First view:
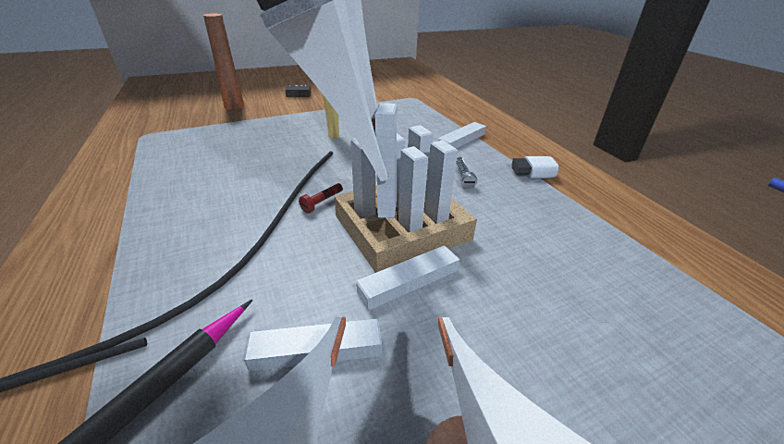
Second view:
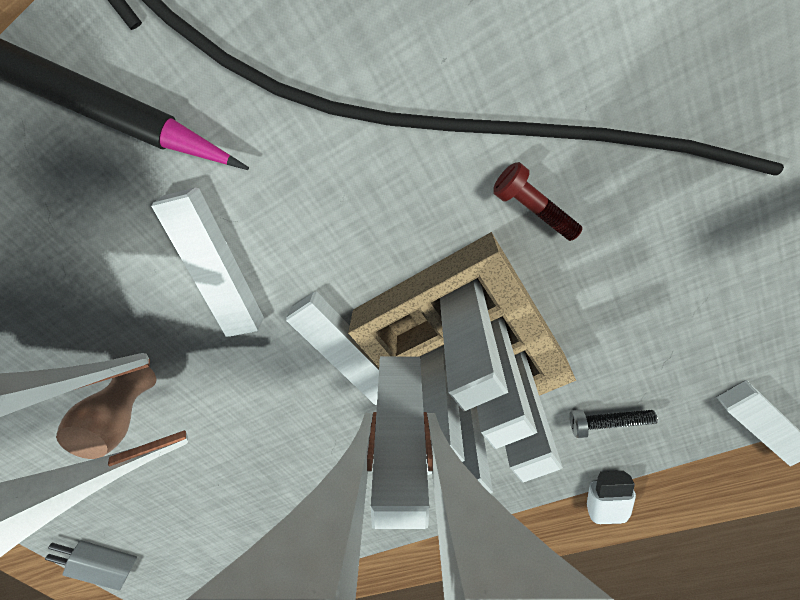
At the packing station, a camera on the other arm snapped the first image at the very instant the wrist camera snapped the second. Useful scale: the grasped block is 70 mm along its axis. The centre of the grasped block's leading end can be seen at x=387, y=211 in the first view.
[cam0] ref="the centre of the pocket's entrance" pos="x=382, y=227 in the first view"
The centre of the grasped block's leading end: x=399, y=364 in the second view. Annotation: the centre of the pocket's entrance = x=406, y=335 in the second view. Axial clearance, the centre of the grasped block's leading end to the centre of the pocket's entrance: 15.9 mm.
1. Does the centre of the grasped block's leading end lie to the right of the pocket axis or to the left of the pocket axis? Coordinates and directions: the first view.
right
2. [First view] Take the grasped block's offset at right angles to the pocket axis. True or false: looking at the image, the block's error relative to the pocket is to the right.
True
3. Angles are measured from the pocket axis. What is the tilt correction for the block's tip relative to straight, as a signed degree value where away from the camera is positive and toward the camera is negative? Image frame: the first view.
+2°
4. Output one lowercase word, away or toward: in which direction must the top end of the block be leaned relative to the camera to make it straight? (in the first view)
toward
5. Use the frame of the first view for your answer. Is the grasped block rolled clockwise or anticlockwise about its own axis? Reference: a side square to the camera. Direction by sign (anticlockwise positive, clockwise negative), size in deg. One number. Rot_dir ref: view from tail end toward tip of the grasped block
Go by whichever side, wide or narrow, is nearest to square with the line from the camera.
-6
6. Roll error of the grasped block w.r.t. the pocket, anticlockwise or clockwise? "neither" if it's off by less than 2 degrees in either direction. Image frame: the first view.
clockwise
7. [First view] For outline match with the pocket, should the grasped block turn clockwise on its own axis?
no
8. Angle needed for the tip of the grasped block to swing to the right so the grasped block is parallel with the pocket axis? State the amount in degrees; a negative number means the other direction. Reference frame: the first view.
-1
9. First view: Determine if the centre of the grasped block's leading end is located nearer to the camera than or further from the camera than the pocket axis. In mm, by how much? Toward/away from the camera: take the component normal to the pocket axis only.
nearer, 3.0 mm
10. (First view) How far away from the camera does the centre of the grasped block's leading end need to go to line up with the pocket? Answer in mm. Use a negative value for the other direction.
3.0
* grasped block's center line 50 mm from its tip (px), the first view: x=386, y=141
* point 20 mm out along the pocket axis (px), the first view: x=382, y=204
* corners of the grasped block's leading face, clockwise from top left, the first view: x=382, y=205, x=394, y=206, x=392, y=218, x=379, y=217
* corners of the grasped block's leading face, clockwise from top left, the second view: x=382, y=357, x=417, y=357, x=417, y=372, x=382, y=372
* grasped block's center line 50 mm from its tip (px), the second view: x=399, y=462
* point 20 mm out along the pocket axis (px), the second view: x=406, y=364
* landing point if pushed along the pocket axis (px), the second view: x=400, y=342
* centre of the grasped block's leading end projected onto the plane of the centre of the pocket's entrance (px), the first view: x=387, y=230
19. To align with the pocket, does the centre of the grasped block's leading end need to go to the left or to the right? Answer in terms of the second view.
right
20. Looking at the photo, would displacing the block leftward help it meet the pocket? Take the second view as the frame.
No
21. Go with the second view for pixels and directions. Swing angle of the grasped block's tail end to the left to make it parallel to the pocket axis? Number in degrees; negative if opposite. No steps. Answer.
2
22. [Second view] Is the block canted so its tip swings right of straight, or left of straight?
Left
